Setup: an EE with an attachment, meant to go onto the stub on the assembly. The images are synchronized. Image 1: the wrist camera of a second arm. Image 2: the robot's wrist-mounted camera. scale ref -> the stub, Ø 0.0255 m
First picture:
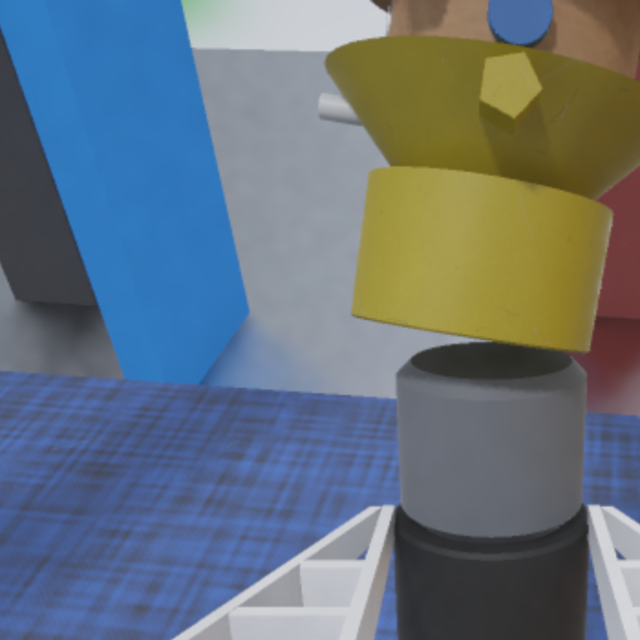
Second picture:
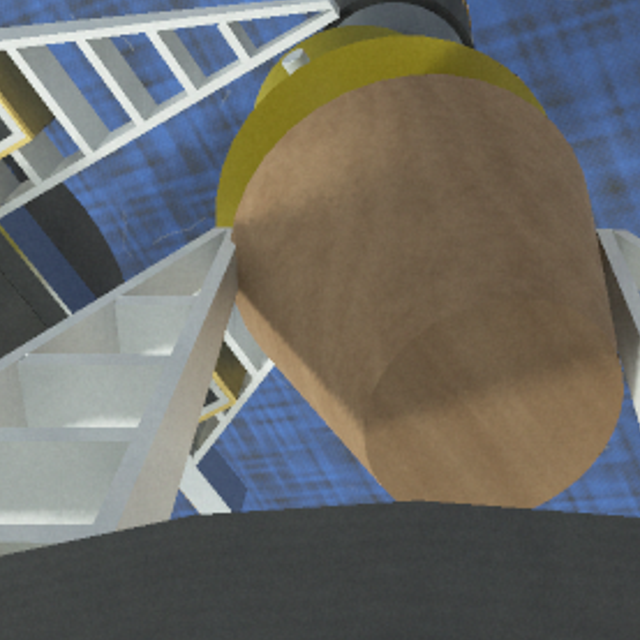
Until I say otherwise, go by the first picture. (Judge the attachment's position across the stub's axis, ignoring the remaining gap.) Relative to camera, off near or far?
Near

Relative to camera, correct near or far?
Far

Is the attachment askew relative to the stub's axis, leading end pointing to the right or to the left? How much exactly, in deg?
left, 9°

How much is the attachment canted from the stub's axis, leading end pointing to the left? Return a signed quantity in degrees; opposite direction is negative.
9

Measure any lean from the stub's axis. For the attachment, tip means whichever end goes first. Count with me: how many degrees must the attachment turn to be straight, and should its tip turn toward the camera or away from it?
10 degrees, away from the camera.

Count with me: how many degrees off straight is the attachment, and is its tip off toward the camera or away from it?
10 degrees, toward the camera.

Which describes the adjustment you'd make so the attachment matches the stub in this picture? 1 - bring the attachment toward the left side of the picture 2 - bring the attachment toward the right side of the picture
2

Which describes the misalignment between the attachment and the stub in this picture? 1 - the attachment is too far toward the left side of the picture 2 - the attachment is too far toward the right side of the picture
1
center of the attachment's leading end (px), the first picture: [470, 334]
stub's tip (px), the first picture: [491, 358]
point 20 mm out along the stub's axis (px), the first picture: [491, 201]
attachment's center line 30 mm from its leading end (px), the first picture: [508, 84]
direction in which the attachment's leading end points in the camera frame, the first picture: [-0.16, 0.97, 0.16]
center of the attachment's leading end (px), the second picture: [355, 124]
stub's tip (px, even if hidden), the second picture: [391, 115]
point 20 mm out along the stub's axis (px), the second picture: [387, 163]
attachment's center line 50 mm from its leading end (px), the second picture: [440, 299]
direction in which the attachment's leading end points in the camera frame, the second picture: [-0.23, -0.39, 0.89]
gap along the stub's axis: 4.2 mm
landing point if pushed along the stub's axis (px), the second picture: [357, 114]
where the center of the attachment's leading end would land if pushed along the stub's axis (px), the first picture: [470, 366]

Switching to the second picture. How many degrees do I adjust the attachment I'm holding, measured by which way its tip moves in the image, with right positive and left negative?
14°

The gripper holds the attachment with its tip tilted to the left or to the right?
The tip is tilted to the left.
